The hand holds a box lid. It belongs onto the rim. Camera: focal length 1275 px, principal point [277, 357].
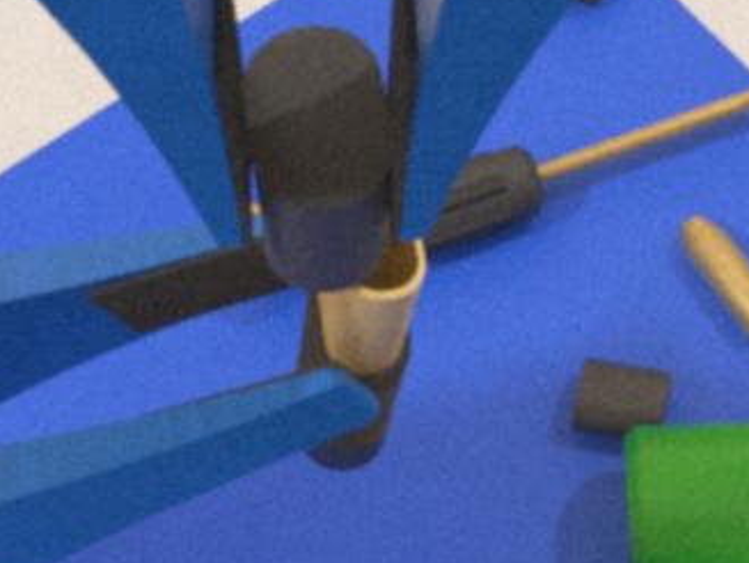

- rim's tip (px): [377, 236]
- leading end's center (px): [320, 211]
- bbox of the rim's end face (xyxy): [331, 177, 424, 299]
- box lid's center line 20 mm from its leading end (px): [317, 123]
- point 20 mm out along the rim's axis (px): [399, 140]
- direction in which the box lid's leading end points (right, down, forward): [0.05, 0.32, 0.95]
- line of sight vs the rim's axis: 30 deg
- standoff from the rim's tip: 6.0 mm
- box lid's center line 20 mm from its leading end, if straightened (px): [334, 107]
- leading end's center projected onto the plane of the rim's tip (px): [317, 238]
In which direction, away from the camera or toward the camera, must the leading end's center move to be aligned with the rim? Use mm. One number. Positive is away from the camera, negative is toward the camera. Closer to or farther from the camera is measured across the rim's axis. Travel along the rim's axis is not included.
1.6
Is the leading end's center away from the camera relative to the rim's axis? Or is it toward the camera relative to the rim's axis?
toward
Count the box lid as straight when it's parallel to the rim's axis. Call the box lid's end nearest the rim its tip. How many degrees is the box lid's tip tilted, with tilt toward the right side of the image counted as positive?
4°
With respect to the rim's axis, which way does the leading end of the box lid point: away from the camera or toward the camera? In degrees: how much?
away, 6 deg
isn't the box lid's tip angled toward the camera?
no
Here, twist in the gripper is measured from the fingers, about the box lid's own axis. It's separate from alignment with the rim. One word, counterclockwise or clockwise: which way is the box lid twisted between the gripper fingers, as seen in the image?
counterclockwise
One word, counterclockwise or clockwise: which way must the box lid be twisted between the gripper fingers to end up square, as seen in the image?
clockwise
